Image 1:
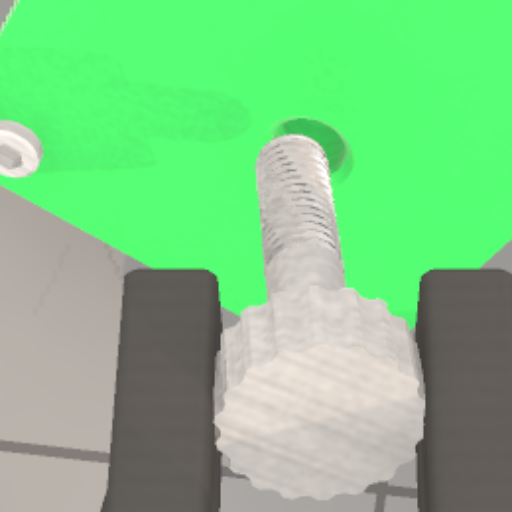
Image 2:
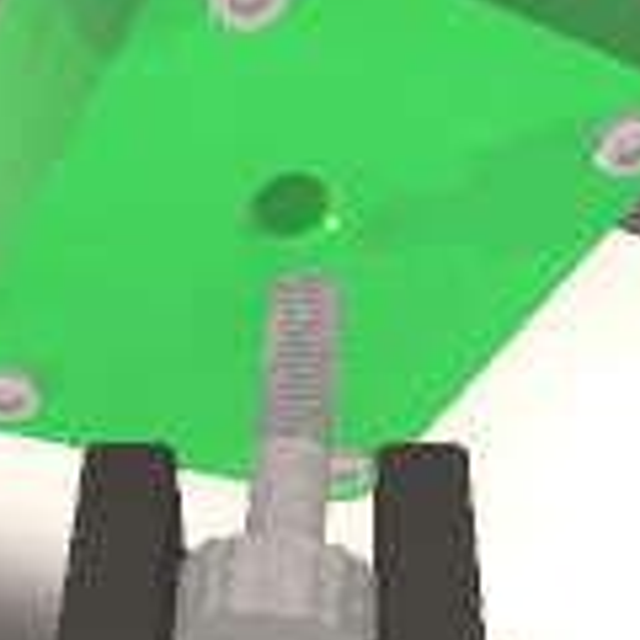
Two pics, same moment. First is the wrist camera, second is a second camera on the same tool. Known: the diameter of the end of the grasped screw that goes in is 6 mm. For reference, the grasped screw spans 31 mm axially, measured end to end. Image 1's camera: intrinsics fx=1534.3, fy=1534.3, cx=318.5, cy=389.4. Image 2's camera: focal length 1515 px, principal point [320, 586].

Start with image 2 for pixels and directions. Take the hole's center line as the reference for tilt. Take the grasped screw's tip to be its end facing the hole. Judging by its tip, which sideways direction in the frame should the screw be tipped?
Left
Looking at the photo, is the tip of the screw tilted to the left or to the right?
To the right.
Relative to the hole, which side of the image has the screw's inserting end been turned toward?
Right
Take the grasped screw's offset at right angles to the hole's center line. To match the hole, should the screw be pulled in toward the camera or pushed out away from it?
Pulled in
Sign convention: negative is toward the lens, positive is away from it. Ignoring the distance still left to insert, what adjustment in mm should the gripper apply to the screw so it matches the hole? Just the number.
-3.6
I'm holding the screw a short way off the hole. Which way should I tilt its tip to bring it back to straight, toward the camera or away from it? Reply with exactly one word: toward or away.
away
